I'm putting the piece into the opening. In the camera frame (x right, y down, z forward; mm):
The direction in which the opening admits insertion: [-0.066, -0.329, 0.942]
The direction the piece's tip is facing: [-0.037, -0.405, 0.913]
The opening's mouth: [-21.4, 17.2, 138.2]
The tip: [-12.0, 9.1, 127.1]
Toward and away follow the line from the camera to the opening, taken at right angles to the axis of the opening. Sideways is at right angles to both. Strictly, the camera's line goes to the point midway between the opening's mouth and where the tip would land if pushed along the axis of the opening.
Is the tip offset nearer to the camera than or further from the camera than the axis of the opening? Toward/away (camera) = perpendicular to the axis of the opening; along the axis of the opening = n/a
nearer
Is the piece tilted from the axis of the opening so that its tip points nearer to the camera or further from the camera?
nearer
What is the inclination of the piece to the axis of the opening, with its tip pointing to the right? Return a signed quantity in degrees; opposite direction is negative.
1
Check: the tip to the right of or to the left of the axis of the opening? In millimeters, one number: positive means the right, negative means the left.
7
